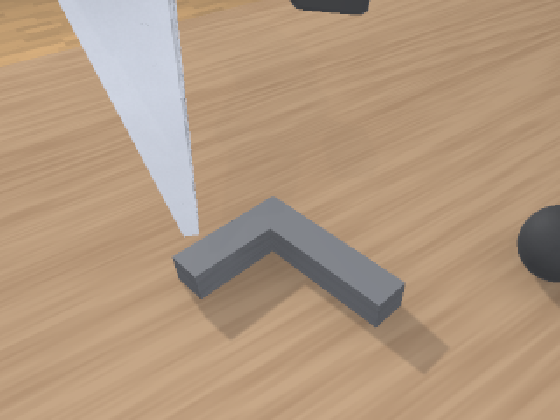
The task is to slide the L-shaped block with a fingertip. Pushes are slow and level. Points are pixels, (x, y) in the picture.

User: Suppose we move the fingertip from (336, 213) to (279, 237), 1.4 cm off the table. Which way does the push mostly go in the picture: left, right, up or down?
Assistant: left

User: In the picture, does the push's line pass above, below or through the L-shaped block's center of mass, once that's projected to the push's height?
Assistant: Above it

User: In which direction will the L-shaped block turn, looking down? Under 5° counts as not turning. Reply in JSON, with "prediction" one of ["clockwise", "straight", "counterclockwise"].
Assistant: {"prediction": "counterclockwise"}
